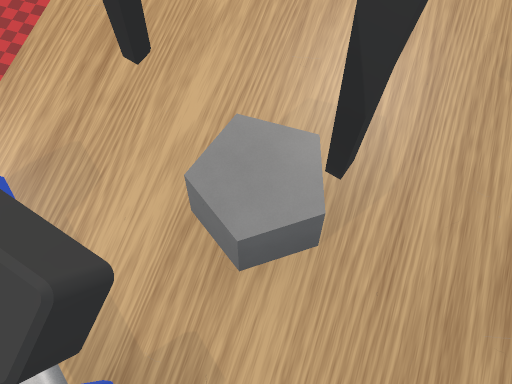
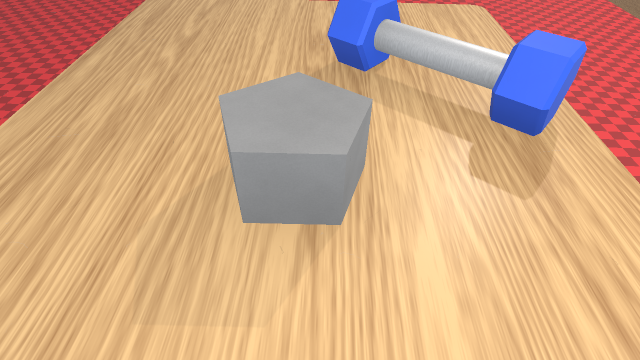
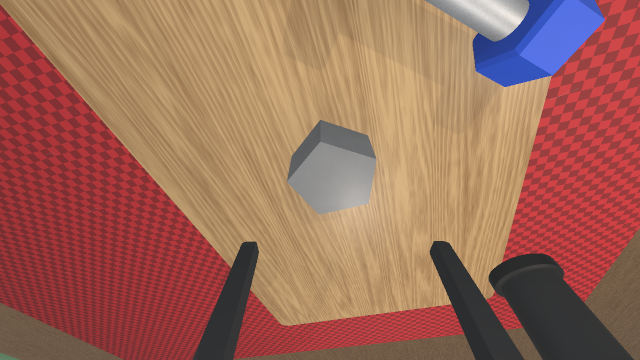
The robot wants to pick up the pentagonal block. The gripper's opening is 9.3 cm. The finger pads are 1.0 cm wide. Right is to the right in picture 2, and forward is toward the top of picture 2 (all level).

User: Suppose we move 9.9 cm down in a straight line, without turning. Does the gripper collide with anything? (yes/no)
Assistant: no
